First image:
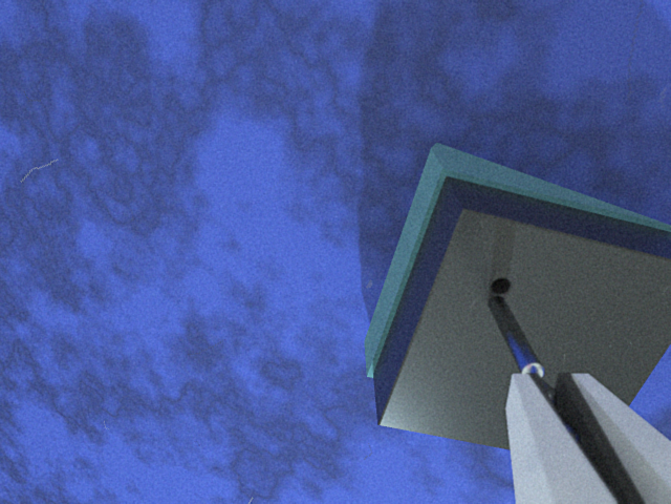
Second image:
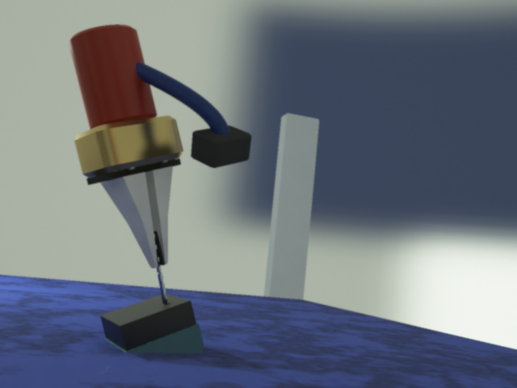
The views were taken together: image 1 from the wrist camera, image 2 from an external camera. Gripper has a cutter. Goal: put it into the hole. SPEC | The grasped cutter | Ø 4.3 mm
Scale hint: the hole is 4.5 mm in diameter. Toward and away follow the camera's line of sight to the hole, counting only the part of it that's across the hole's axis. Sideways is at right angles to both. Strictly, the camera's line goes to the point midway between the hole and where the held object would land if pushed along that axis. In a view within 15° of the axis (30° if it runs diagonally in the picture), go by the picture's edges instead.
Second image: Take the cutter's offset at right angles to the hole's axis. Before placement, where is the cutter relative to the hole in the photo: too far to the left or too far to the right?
It's too far to the left.
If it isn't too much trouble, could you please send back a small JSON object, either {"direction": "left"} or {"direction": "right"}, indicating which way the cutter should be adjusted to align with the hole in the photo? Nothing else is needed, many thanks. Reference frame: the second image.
{"direction": "right"}
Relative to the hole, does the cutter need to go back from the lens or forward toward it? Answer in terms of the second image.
Forward toward the lens, 3.9 mm.
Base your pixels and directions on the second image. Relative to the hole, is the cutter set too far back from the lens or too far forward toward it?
Too far back from the lens, 3.9 mm.
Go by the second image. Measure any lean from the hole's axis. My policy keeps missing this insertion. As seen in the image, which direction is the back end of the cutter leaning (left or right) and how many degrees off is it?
Right, 3 degrees
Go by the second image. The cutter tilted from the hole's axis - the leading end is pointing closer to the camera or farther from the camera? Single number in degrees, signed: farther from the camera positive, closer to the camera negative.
3
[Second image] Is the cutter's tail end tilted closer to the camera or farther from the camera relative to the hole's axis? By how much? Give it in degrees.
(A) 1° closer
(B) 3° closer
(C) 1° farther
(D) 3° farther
B
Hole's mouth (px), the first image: x=501, y=287
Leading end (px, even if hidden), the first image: x=496, y=302
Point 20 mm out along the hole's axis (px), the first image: x=527, y=338
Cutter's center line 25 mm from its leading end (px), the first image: x=528, y=363
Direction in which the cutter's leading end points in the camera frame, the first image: [0.02, -0.40, 0.92]
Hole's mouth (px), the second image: x=167, y=304
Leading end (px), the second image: x=165, y=303
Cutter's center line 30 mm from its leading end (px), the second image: x=159, y=270
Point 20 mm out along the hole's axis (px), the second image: x=162, y=282
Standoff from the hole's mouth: 0.3 mm
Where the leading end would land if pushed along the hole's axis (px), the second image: x=165, y=303
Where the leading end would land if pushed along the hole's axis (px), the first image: x=495, y=302
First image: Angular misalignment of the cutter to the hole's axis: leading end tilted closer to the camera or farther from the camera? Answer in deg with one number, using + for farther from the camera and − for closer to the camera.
4
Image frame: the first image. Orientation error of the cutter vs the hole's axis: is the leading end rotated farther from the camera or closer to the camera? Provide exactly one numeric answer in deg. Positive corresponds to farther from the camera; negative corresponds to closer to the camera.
4
